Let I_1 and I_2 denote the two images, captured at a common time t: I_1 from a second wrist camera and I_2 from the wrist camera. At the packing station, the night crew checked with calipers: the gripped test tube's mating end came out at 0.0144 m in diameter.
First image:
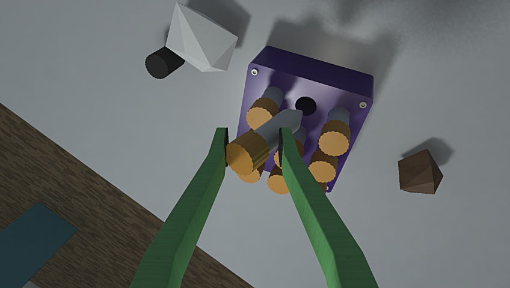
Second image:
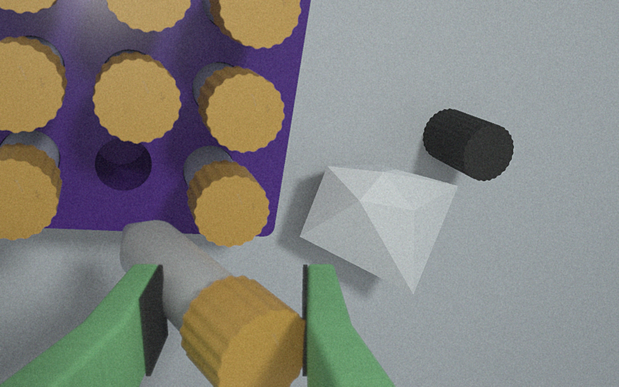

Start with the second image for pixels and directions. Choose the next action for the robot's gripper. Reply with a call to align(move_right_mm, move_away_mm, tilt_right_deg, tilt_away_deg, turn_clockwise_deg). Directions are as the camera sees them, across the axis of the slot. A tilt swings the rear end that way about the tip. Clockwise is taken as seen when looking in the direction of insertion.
align(0.4, -9.1, -18, -2, 0)
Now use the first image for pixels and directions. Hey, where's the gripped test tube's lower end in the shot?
(300, 112)
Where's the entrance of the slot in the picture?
(305, 106)
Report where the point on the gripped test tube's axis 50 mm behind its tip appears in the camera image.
(251, 149)
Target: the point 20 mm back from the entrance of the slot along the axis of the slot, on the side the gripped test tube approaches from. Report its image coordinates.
(300, 120)
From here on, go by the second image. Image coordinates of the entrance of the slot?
(123, 164)
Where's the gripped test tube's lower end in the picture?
(129, 230)
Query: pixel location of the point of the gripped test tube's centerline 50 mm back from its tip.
(233, 328)
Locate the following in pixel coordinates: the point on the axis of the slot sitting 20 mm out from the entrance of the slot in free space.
(126, 187)
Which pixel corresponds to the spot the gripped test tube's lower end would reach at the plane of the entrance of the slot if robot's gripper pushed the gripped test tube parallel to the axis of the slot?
(126, 196)
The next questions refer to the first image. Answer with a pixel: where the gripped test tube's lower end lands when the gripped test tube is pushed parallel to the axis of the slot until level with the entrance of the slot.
(307, 94)
